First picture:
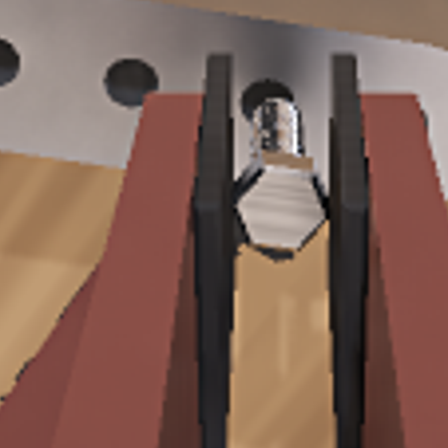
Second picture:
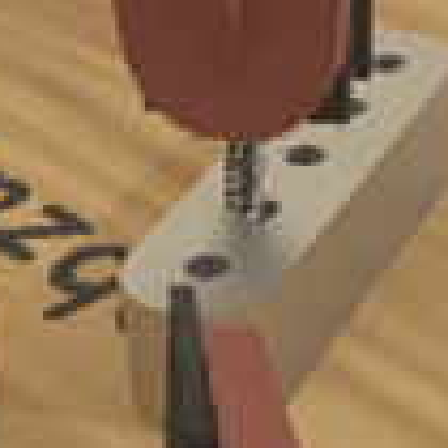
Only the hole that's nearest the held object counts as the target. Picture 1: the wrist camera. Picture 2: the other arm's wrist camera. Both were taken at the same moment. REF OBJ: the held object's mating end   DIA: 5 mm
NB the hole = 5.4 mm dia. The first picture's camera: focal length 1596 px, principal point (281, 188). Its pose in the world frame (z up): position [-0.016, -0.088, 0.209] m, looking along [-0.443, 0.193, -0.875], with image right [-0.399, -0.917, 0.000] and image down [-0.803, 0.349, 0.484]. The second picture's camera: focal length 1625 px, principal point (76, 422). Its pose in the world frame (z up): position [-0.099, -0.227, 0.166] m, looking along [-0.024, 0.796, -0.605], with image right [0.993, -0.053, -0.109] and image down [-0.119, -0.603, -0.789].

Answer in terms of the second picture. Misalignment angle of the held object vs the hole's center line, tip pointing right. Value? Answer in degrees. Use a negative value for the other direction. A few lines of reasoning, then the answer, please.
Tip at (242, 209)
10 mm back along its center line: (245, 135)
If it were straight, that would be at (238, 133)
The difference has a component of 7.3 px right
At about 8.76 px/mm, that's 7.3 / 8.76 = 0.8 mm
Its tail end leans asin(0.8 / 10) = 5° that way, so its tip points left
Final answer: -5
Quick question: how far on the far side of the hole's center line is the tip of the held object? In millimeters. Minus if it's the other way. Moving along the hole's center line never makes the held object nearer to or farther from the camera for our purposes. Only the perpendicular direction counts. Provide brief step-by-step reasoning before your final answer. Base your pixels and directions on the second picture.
The second picture: tip at (242, 209), hole at (257, 208)
The first picture: tip at (277, 120), hole at (267, 103)
Let g be the gap along the axis, d the offset away from the second picture's camera, and s the offset to the right in the second picture
s ≈ -1.8 mm
In the second picture it looks 0.1 mm out along the axis: 0.86 g + 0.51 d = 0.1
In the first picture it looks 1.0 mm across the axis (right is positive): -0.95 d - 0.31 s = 1.0
Solving: g = 0.4 mm, d = -0.5 mm
Final answer: -0.5
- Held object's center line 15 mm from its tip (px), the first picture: (279, 179)
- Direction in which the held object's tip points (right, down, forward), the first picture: [-0.02, -0.40, 0.92]
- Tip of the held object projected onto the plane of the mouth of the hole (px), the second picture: (242, 211)
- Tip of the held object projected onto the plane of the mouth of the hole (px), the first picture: (277, 118)
